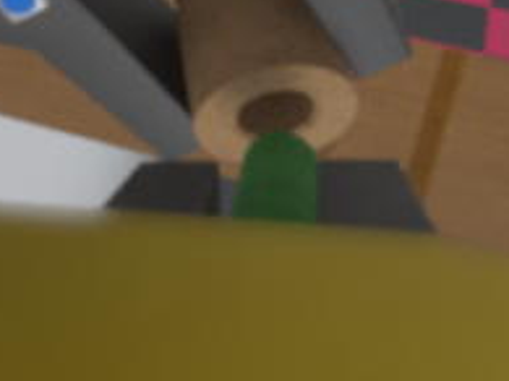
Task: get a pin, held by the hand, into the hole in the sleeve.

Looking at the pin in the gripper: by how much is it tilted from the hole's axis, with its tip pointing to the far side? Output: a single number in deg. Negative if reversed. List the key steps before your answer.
If it were straight, the pin would be seen about 59° from end-on
It's seen about 20° from end-on
Its tail end leans 59 - 20 = 39° to the near side, so its tip points to the far side
=> 39

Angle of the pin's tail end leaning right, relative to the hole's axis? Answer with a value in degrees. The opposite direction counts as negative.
-6
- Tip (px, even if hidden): (280, 165)
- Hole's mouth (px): (276, 117)
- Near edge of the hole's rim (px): (271, 95)
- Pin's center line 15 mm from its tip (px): (276, 203)
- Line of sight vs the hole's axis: 56°
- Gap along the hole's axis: 9.0 mm
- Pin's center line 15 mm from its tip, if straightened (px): (299, 253)
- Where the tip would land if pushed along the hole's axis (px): (269, 115)
